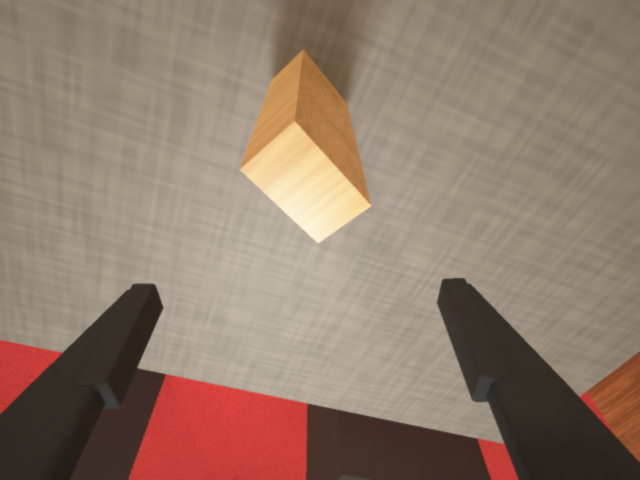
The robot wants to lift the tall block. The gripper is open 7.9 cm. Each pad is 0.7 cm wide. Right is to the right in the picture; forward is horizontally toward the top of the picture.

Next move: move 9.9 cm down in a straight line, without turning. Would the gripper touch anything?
Yes.
